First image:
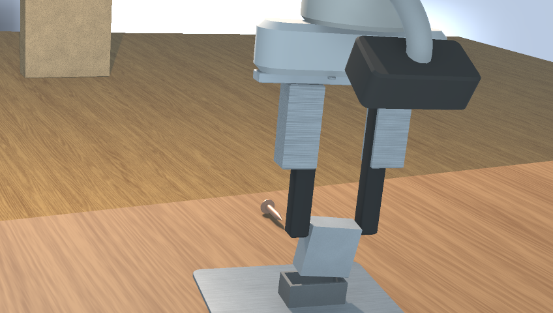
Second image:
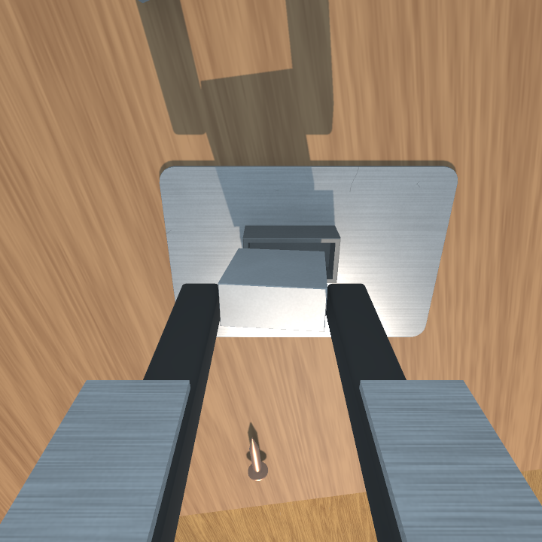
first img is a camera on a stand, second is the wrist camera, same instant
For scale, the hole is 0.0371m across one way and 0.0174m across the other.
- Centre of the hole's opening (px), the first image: (313, 276)
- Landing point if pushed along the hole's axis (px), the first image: (319, 275)
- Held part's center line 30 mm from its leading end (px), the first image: (331, 231)
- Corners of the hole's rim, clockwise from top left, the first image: (284, 272), (334, 269), (343, 281), (292, 284)
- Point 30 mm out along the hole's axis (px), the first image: (319, 236)
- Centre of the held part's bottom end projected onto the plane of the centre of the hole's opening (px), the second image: (280, 263)
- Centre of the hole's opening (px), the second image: (291, 261)
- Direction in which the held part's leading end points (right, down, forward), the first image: [-0.22, 0.92, 0.33]
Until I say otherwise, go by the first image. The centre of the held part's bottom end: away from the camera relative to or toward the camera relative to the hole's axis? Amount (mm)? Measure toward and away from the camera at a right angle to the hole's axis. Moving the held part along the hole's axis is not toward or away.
Away, 2.9 mm
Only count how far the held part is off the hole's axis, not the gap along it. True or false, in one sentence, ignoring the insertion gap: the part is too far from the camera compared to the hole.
True, it is too far from the camera.
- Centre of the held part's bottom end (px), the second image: (280, 267)
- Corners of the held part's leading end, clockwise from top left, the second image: (238, 247), (324, 251), (322, 287), (239, 283)
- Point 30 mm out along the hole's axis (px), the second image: (295, 296)
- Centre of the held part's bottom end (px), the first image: (320, 270)
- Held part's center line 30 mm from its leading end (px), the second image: (273, 298)
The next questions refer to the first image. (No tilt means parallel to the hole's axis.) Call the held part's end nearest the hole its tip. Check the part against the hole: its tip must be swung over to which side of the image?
Right
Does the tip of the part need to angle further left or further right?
Further right
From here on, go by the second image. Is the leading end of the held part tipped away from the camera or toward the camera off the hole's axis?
Away
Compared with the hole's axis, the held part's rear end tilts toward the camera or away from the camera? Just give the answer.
Toward
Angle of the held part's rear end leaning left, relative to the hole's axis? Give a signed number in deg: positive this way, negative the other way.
6
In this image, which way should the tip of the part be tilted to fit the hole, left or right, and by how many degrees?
Left, 6 degrees
